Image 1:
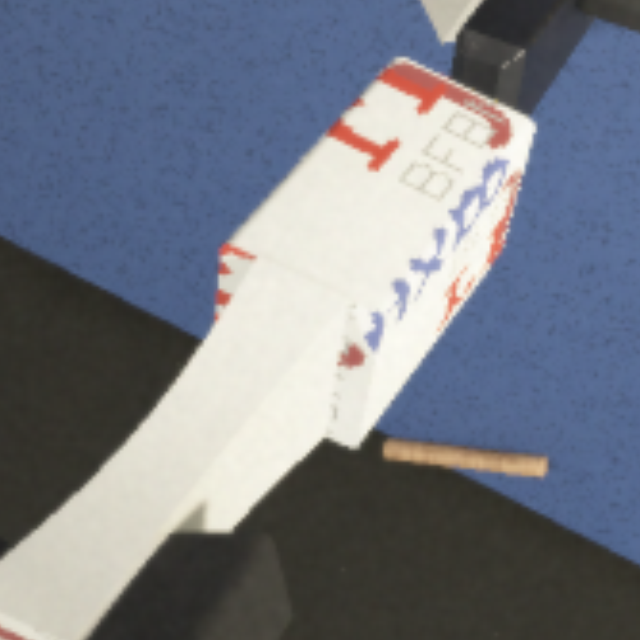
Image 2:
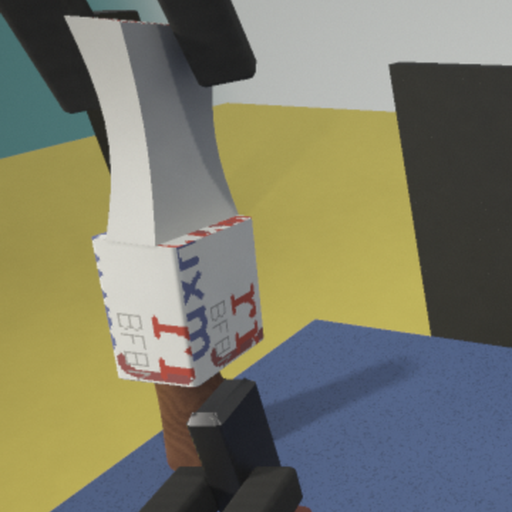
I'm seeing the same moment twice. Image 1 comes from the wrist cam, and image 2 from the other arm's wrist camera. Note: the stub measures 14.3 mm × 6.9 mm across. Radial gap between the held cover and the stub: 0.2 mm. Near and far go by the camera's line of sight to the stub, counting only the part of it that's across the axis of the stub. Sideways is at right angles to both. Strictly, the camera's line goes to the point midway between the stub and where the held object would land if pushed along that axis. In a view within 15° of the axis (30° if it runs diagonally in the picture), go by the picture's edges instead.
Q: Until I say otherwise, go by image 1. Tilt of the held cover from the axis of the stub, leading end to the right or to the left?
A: right
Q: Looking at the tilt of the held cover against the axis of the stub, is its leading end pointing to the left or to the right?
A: right
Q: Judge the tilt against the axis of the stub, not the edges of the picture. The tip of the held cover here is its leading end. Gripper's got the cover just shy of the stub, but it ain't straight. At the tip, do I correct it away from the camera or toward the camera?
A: Away
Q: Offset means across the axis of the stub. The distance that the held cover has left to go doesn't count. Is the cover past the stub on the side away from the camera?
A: No
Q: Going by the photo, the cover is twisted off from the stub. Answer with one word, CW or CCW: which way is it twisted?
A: CW
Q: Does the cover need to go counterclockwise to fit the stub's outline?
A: Yes
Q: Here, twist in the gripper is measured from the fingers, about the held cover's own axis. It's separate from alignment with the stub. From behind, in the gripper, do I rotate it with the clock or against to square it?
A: against
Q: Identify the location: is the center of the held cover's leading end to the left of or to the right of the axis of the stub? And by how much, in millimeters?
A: 1.1 mm right
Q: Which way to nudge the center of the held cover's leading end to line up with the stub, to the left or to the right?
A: left
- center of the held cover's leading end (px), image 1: [451, 157]
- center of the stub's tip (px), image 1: [475, 102]
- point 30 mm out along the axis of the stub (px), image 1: [326, 309]
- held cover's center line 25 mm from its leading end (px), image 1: [291, 353]
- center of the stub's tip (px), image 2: [220, 394]
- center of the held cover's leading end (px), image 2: [197, 357]
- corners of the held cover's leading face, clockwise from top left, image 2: [116, 379], [197, 330], [266, 338], [196, 389]
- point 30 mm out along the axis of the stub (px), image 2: [171, 250]
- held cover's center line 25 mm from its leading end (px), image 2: [178, 225]
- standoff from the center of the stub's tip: 8.9 mm
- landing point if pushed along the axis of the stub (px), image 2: [211, 396]
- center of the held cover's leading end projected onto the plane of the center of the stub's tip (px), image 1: [490, 102]
